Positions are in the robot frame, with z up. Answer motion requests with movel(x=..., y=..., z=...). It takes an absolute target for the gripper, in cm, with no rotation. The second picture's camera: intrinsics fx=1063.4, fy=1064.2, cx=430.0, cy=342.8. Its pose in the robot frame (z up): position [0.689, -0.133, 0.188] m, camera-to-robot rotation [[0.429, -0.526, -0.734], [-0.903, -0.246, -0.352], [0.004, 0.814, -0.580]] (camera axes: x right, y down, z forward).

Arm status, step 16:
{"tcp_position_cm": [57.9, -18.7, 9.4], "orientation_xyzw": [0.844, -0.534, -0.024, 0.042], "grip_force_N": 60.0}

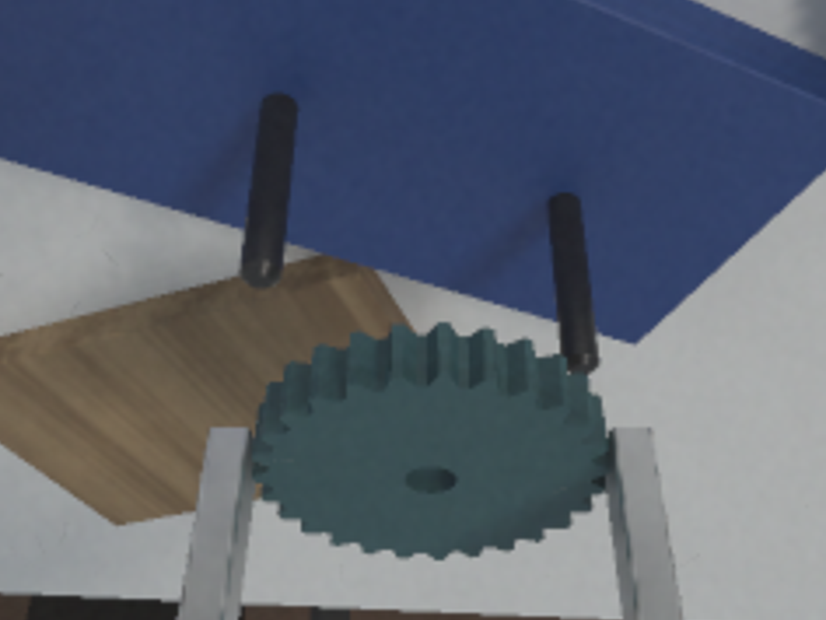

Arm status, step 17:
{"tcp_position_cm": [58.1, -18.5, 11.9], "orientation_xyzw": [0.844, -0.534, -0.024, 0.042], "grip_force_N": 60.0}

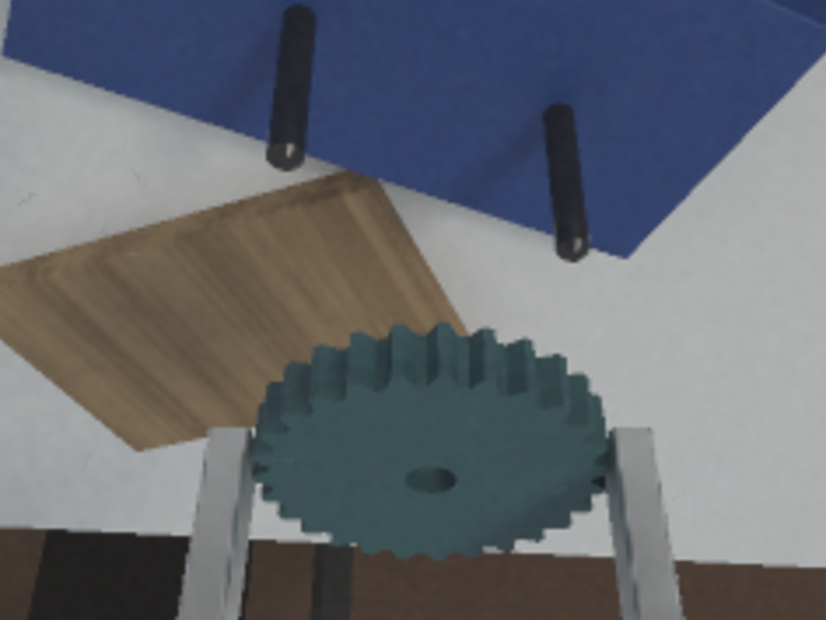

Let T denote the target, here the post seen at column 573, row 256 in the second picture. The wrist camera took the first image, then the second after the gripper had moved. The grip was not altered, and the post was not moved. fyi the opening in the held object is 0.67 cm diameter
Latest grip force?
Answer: 60.0 N
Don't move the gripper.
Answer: movel(x=58.1, y=-18.5, z=11.9)
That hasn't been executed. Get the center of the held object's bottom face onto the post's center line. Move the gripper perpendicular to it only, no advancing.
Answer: movel(x=57.9, y=-21.2, z=11.9)
